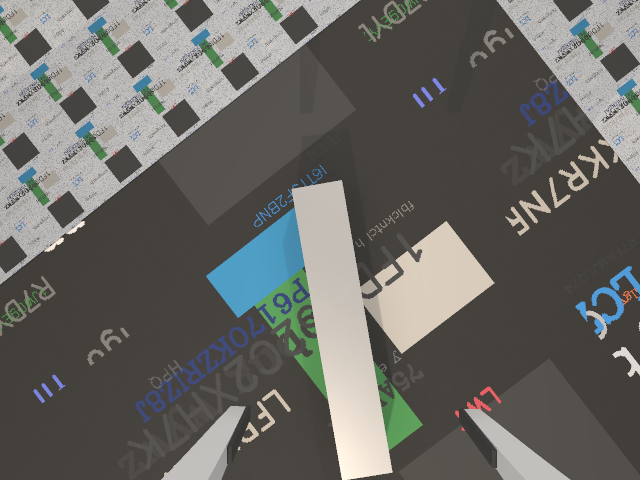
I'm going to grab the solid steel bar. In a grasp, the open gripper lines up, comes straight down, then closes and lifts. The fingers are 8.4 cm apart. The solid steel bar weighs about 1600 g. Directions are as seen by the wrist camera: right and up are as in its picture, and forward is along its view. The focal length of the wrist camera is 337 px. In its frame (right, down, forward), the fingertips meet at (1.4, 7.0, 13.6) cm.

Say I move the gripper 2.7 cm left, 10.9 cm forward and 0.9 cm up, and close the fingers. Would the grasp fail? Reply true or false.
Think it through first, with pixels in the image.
Open fingertips: (243, 323) and (359, 324)
Their height above the table: 0.8 cm
Way in: a finger hits the solid steel bar at (364, 329).
Answer: true
